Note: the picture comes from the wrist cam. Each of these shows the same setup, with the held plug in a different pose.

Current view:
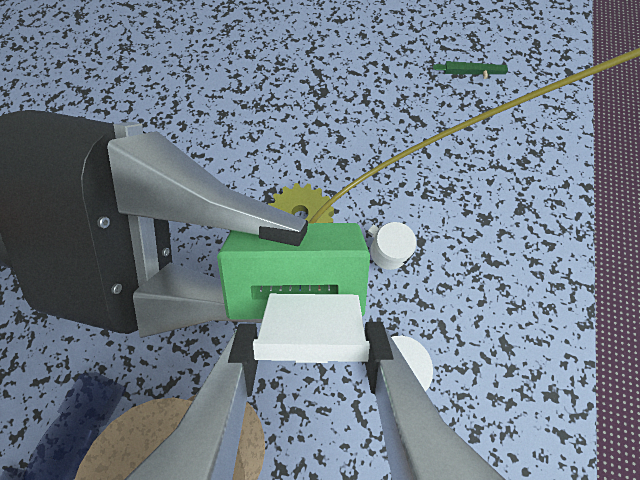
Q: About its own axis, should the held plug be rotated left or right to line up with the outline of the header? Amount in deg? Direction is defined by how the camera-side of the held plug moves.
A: 0 deg
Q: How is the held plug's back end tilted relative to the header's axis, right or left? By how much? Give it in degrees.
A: left, 3 deg
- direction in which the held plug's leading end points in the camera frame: [0.01, -0.43, 0.90]

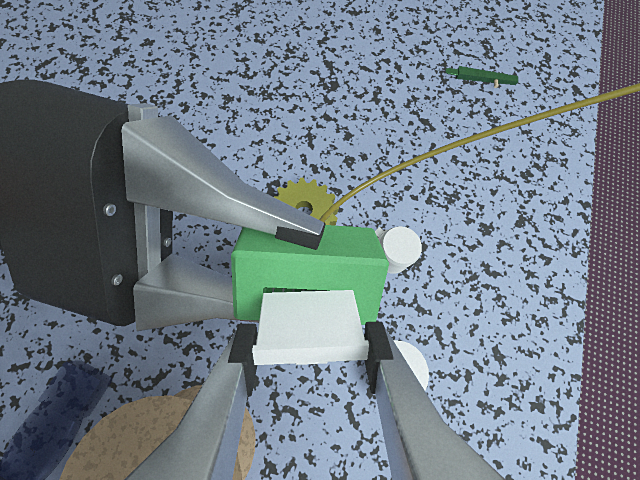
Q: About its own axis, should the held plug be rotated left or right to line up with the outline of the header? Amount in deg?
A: right, 5 deg
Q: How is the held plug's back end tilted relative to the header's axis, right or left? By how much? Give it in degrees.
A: right, 1 deg
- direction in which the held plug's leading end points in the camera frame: [-0.07, -0.51, 0.86]

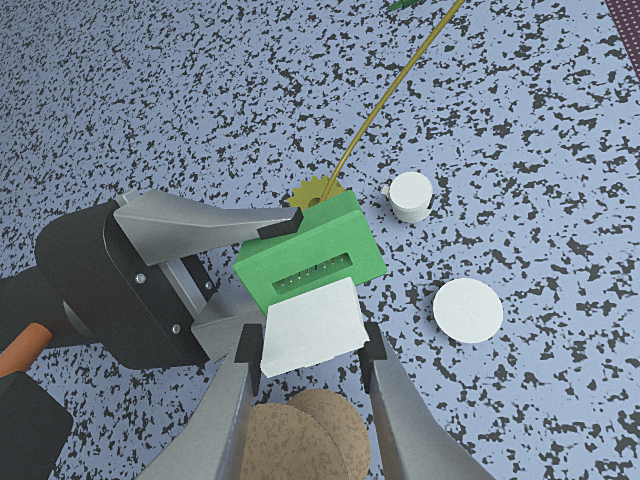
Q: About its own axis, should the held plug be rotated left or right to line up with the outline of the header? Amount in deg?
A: left, 2 deg
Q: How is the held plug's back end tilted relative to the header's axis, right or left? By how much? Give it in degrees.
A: right, 1 deg
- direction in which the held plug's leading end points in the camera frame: [-0.05, -0.52, 0.86]

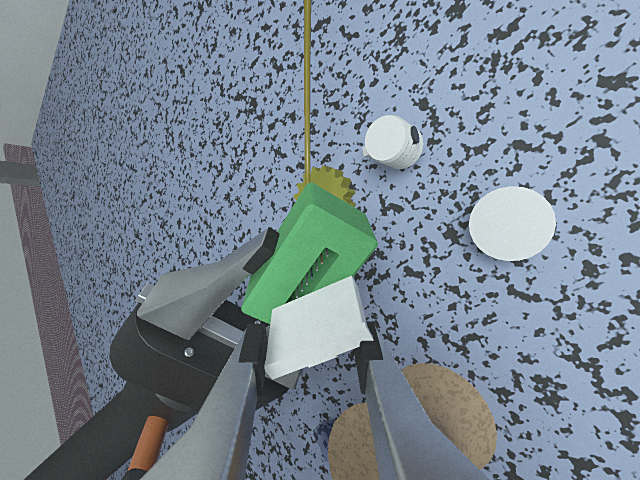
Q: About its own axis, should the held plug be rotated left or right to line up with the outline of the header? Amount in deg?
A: left, 31 deg
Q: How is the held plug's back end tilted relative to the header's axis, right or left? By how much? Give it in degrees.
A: 0 deg
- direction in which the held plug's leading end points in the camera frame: [-0.05, -0.48, 0.87]

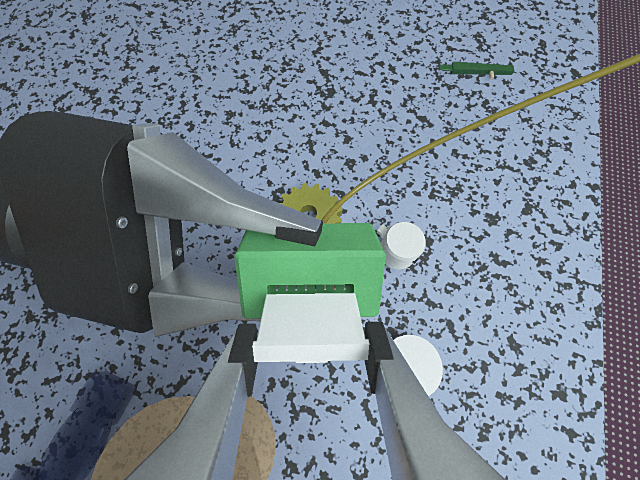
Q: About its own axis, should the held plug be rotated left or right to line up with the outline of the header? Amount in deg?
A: 0 deg
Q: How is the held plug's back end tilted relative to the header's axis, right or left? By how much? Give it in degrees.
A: 0 deg
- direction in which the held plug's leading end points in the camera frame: [-0.03, -0.44, 0.90]

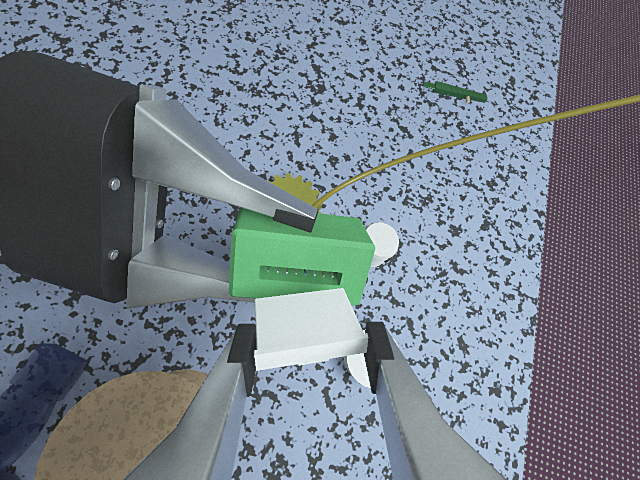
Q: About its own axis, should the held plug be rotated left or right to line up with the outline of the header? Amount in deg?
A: right, 10 deg
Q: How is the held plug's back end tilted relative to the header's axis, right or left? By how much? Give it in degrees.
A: right, 6 deg
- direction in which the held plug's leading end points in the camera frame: [-0.21, -0.46, 0.86]
